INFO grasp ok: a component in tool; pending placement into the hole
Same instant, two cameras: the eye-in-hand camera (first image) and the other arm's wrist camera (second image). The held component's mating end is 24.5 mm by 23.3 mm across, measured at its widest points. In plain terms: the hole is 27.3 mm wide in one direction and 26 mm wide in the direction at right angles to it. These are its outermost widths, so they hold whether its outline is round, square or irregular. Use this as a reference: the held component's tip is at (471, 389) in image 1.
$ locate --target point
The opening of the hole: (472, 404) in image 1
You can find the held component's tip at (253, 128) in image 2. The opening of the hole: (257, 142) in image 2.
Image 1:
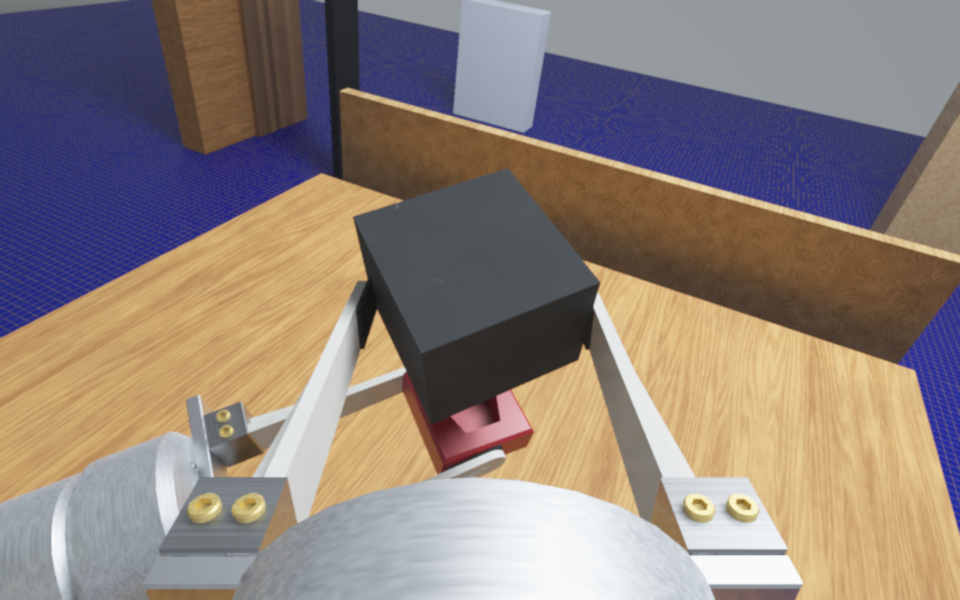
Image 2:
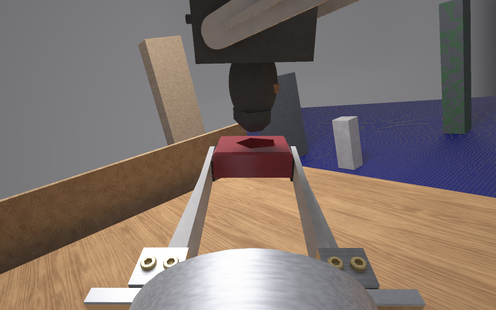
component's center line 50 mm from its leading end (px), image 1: (471, 322)
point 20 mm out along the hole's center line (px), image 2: (257, 112)
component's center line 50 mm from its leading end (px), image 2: (252, 47)
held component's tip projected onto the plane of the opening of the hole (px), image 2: (253, 143)
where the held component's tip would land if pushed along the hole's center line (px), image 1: (468, 401)
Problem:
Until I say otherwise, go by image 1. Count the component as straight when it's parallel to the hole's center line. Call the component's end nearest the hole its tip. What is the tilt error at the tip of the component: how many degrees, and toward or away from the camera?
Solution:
6° away from the camera
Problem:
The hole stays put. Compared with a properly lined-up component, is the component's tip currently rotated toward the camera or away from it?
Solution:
The tip is rotated 6° away from the camera.
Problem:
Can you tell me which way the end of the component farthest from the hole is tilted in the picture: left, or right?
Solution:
Left
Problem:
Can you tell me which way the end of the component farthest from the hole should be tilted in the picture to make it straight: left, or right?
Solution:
Right
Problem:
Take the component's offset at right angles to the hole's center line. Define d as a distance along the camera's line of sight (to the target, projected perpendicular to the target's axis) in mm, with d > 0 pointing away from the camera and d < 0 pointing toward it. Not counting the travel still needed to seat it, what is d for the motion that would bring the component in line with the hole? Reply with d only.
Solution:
-1.0
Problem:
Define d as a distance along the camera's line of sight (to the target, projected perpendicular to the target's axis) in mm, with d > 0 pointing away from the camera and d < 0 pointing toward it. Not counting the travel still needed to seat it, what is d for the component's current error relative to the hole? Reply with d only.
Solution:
1.0
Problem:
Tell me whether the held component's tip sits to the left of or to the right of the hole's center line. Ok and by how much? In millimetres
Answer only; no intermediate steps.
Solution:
left, 2.4 mm
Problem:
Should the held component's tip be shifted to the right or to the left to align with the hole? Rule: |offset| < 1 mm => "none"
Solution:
right
